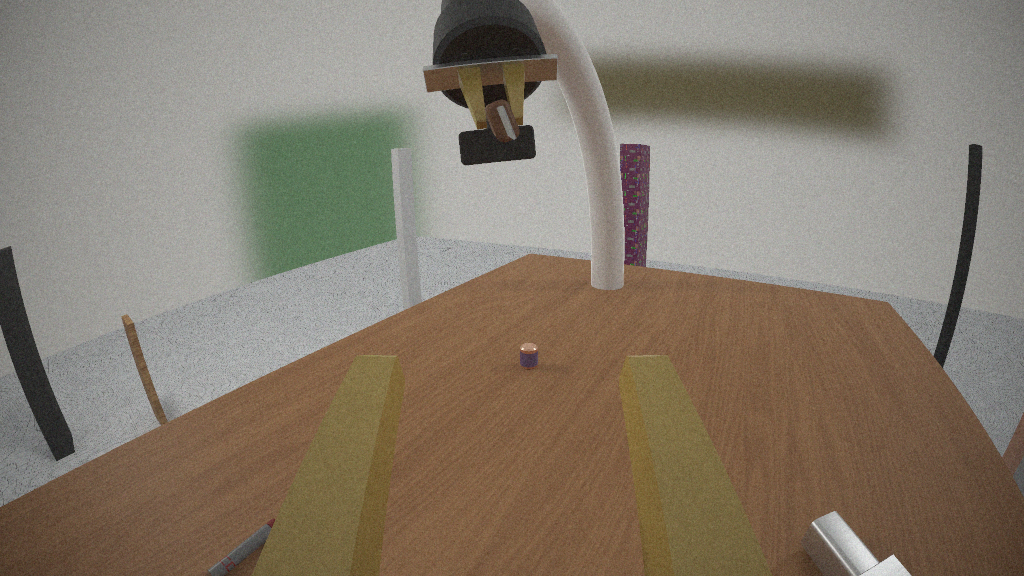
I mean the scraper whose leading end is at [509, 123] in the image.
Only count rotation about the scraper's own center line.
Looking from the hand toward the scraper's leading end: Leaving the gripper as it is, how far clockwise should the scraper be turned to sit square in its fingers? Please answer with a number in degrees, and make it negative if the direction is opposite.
-16
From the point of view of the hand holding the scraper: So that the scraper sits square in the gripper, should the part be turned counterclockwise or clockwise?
Counterclockwise
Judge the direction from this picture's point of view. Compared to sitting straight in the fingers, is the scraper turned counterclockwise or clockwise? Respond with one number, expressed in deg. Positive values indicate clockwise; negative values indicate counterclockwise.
-16
